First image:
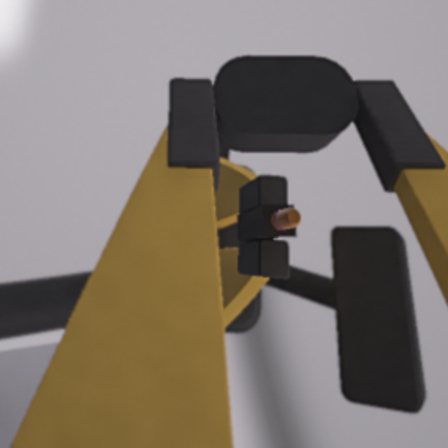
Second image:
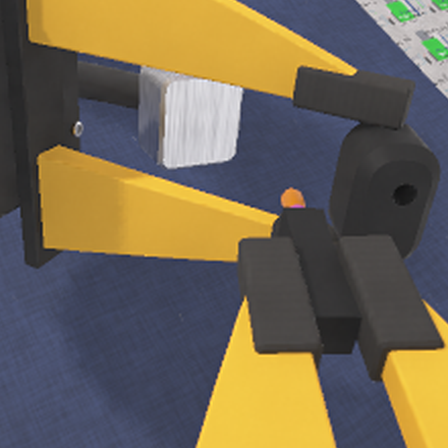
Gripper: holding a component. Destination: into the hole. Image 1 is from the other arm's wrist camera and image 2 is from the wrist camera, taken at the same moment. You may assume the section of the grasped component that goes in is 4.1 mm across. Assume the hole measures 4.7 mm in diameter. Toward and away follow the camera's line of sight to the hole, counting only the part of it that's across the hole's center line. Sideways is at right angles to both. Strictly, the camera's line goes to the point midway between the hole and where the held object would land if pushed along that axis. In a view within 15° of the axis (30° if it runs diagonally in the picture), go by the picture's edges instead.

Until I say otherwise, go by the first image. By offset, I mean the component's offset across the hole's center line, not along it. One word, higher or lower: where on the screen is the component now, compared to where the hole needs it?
lower
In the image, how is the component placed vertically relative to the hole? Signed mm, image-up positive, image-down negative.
-22.6 mm
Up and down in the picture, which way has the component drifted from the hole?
Down
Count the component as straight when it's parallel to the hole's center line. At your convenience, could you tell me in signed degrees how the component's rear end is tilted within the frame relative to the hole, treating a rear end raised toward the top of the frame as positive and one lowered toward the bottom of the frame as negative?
+3°
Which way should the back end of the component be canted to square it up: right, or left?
It should be canted right.
